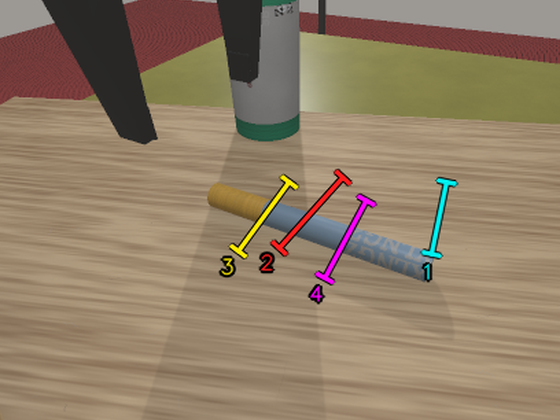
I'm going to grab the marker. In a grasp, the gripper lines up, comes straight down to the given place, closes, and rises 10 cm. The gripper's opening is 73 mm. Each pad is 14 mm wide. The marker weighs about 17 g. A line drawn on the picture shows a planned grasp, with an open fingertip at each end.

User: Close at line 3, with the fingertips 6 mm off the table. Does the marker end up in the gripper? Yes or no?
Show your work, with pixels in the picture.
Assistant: Open fingertips: [238, 251] and [289, 182]
Way in: clear.
The fingers overlap it by 10 mm from their tips.
Width at the pads: 17 mm
Once gripped, the pads press on it head-on.
Weight: about 17 g
Center of mass: [310, 227], 31 mm horizontally from the middle of where it's gripped
The pads can hold that.
Answer: Yes
